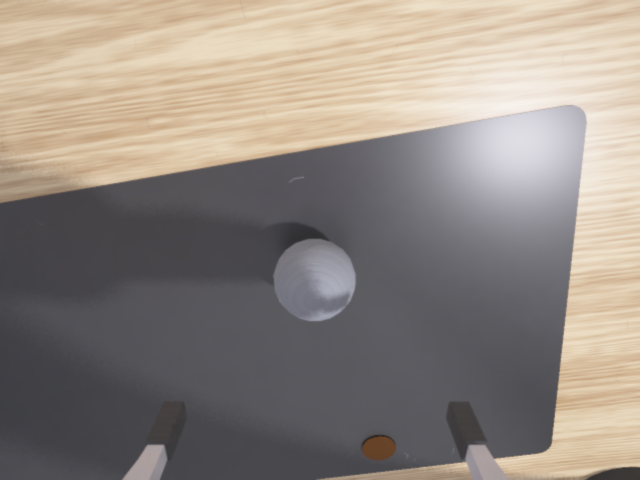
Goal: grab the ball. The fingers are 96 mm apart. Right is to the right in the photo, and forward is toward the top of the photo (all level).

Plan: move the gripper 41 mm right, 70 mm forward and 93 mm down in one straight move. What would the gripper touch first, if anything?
Nothing

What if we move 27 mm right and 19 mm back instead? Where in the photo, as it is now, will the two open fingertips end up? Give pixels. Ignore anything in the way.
(263, 445) and (509, 445)

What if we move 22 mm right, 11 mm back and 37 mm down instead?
(262, 361) and (466, 362)

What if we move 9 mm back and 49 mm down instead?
(220, 342) and (414, 342)

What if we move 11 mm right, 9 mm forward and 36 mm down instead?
(233, 328) and (449, 329)

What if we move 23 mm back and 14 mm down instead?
(204, 423) and (429, 423)

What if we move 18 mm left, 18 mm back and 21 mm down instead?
(165, 401) and (384, 401)
